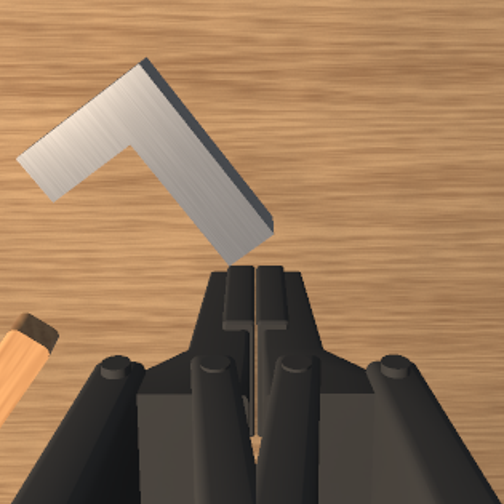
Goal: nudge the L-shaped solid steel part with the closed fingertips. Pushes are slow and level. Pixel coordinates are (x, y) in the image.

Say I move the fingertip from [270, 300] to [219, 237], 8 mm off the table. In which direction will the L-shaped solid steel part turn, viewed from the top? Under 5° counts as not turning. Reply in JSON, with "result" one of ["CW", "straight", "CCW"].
{"result": "straight"}

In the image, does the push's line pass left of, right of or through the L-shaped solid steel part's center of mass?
Through it

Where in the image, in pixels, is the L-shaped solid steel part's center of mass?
[153, 156]

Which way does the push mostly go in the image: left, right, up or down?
up
